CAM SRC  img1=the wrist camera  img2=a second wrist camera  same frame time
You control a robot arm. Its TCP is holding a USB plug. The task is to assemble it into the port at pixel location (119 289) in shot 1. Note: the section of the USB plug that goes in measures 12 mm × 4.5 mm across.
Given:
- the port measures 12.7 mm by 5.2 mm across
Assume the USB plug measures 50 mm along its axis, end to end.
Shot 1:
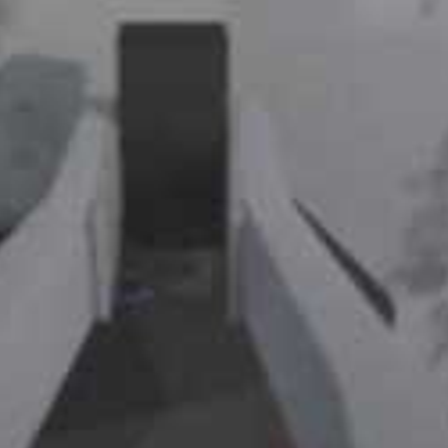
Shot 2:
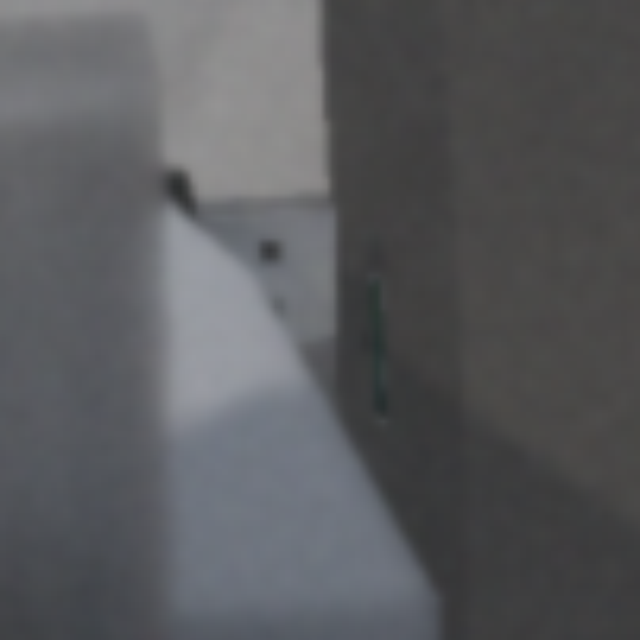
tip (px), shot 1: (176, 286)
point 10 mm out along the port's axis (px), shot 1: (117, 247)
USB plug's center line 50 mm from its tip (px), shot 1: (172, 35)
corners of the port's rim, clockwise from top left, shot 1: (80, 287), (148, 274), (158, 290), (89, 304)
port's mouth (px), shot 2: (378, 347)
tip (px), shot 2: (334, 267)
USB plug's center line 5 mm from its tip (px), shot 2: (275, 270)
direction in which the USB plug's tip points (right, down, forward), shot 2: [1.00, -0.04, -0.02]
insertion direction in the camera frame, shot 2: [1.00, -0.04, -0.02]
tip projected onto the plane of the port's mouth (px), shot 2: (393, 263)
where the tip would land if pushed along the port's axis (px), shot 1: (176, 307)
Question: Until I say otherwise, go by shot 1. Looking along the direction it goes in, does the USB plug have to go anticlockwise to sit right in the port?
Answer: Yes
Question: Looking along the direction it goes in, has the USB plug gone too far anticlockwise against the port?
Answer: No
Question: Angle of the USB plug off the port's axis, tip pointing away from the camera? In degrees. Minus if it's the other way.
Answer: 0
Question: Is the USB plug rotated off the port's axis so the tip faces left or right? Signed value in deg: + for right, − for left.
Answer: 0
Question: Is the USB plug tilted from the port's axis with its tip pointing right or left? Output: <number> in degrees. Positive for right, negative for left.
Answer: 0
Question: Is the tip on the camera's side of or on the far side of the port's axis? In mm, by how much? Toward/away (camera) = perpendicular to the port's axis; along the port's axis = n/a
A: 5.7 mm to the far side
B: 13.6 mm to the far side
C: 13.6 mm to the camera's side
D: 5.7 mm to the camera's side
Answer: D
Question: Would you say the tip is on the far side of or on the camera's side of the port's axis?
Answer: camera's side
